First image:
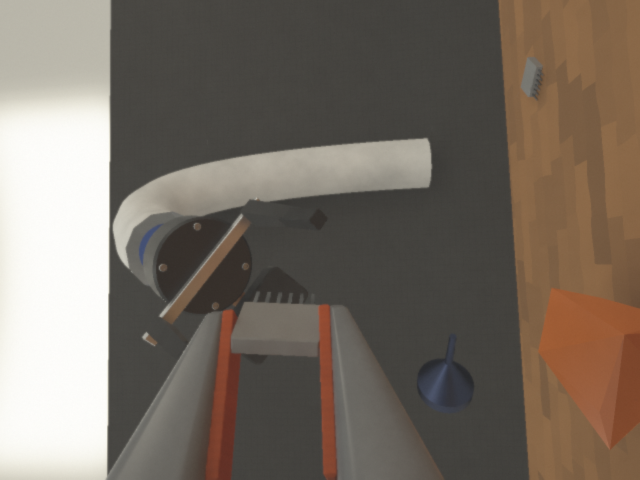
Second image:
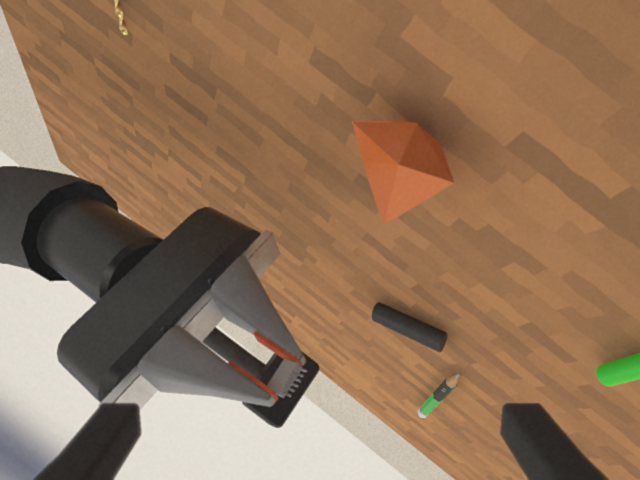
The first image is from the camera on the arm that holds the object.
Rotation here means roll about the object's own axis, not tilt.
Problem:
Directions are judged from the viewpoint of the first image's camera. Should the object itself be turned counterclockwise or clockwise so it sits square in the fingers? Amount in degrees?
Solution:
counterclockwise, 6 deg

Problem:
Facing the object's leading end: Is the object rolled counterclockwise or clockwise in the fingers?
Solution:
counterclockwise

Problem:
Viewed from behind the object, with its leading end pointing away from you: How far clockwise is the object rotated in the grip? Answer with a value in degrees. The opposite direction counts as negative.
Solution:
+6

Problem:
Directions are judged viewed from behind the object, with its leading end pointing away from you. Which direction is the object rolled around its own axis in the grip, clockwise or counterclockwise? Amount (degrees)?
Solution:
clockwise, 6 deg
